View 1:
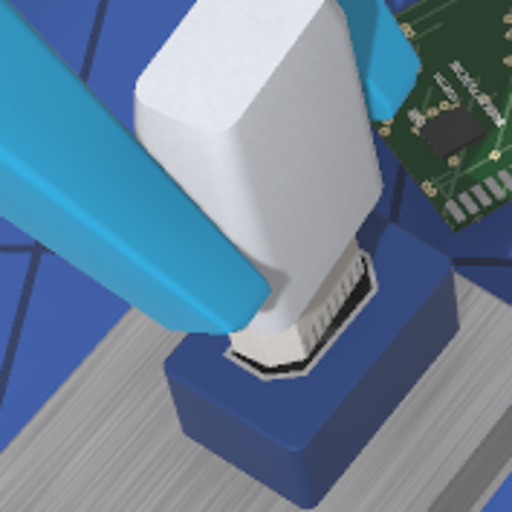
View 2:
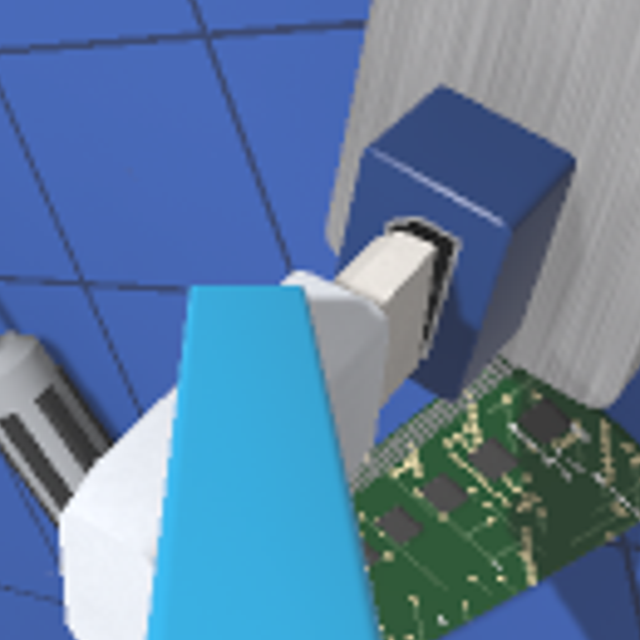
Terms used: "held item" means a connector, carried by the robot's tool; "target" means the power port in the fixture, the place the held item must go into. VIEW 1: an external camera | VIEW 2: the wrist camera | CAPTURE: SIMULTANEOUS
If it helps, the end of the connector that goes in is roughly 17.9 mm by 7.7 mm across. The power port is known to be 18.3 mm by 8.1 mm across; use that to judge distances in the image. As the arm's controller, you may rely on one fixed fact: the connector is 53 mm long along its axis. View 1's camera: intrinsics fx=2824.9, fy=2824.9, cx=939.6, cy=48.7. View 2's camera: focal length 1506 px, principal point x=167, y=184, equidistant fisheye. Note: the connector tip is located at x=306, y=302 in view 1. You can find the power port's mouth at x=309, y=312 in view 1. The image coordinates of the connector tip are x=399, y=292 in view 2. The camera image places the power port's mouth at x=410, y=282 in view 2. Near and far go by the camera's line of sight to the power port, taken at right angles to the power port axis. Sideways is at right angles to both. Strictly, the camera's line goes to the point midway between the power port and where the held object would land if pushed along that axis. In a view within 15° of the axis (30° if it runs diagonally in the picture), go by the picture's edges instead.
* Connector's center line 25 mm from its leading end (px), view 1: x=274, y=189
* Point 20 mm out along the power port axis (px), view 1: x=292, y=225
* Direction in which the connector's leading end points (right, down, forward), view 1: [-0.05, 0.56, 0.83]
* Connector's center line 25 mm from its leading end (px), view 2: x=278, y=423
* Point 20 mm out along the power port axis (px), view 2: x=310, y=380
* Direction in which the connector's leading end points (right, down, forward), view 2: [0.59, -0.49, 0.64]
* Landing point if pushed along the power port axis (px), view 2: x=410, y=281
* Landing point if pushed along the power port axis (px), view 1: x=308, y=312
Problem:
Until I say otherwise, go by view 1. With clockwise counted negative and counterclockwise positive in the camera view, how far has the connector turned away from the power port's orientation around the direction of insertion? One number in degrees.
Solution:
+6.3°
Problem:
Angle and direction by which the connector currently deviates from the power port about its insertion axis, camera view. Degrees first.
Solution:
6.3° counterclockwise
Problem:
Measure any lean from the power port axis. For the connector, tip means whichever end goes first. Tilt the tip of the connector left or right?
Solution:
Left
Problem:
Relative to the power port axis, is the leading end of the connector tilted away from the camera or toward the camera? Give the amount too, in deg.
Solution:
1.4 deg toward
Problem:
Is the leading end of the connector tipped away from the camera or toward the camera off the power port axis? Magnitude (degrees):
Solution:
1.4 deg toward
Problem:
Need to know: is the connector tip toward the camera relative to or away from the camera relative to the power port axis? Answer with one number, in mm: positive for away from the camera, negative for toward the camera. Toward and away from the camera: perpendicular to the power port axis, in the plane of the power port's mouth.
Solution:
-0.1
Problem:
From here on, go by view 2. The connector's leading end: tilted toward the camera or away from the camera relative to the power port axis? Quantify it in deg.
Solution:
1.6 deg away
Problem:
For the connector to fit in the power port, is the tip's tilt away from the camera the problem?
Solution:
Yes
